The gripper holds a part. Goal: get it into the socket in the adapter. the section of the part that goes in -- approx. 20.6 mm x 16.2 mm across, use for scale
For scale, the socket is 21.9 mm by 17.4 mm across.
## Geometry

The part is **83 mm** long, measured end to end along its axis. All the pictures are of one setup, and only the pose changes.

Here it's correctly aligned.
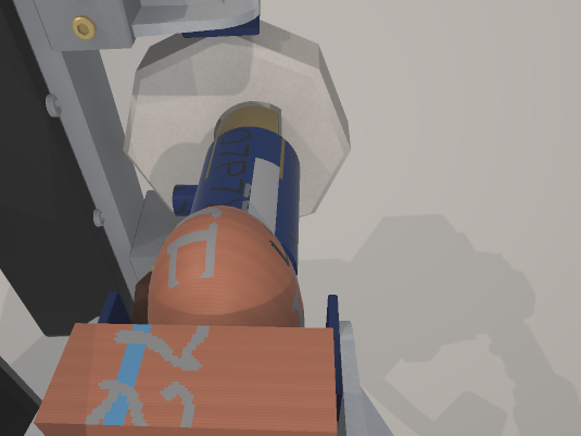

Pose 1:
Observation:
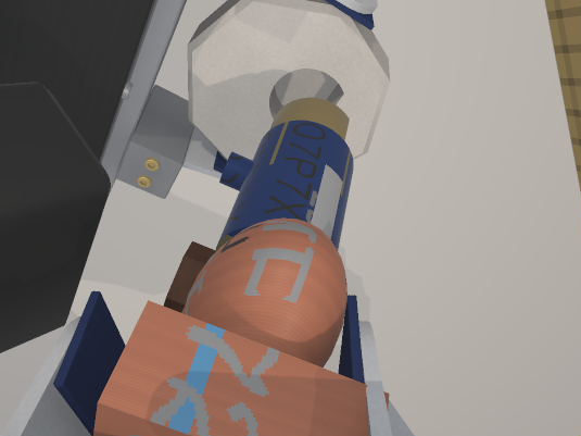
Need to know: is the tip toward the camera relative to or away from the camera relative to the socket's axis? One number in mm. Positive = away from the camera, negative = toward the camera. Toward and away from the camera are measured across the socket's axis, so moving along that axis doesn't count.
-4.9

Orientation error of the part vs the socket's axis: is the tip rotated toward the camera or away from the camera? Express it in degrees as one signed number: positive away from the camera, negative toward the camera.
-2
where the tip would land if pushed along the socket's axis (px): [319, 91]

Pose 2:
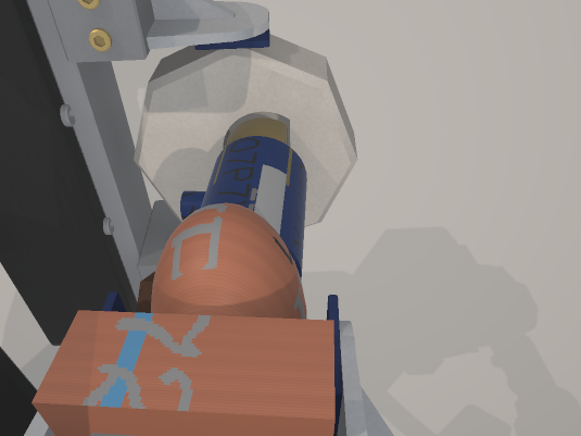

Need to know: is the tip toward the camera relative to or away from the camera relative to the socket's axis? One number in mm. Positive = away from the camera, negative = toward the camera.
0.3

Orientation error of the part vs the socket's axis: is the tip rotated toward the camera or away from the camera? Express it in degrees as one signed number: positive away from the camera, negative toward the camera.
1
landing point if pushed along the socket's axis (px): [265, 152]

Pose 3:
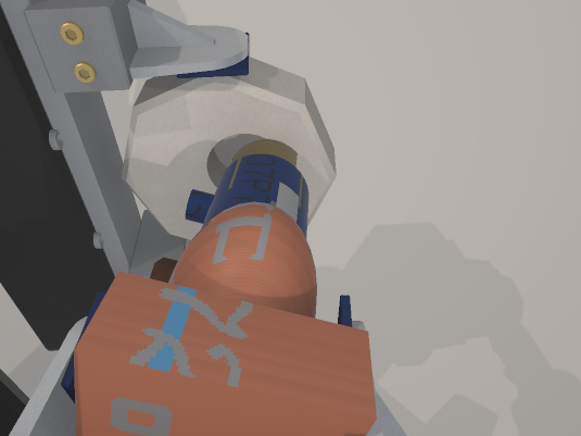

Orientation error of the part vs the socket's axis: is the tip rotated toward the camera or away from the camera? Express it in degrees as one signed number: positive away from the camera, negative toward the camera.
9
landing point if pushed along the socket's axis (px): [268, 170]

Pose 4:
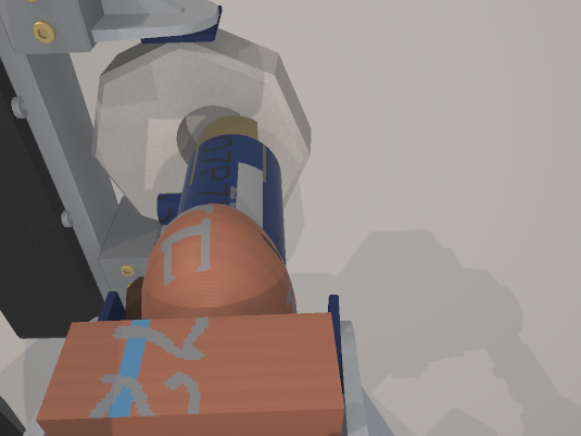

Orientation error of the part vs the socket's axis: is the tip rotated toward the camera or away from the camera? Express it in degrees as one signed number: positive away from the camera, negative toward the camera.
2
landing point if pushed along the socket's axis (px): [237, 146]

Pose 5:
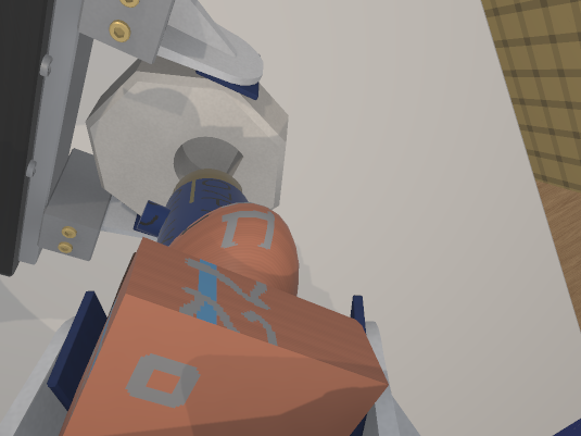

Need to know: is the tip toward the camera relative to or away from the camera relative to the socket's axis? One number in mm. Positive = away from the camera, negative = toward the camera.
1.9

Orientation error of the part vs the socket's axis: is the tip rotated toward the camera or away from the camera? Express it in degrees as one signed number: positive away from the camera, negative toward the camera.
22
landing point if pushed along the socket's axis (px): [215, 175]

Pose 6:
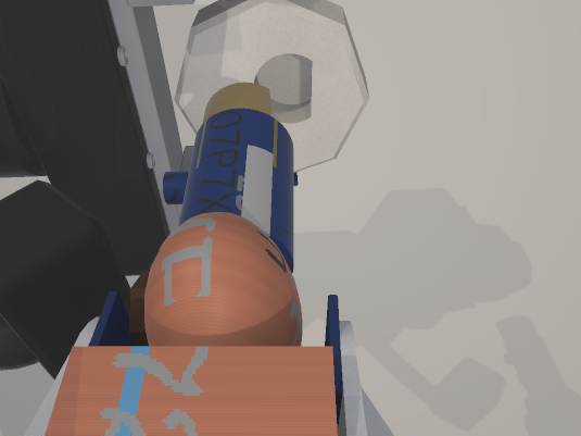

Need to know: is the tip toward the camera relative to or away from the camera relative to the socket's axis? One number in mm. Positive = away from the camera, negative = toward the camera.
-6.6

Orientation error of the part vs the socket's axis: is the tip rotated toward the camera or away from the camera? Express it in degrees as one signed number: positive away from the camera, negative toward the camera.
-6
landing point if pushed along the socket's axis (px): [257, 63]

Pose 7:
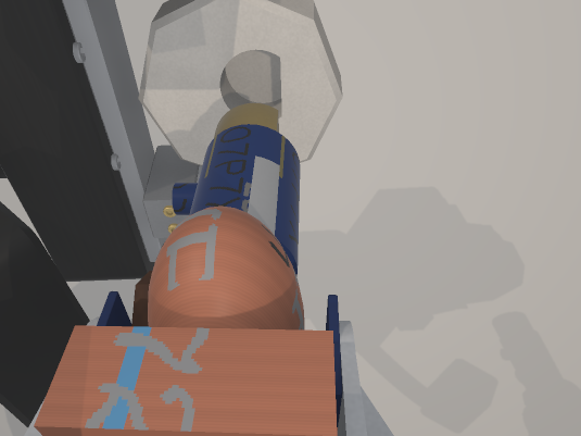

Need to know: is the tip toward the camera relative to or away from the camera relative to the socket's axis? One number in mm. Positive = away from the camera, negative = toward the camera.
1.2

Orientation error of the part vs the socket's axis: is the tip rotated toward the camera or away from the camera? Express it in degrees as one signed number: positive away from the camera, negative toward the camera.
0
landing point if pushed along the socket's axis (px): [262, 93]
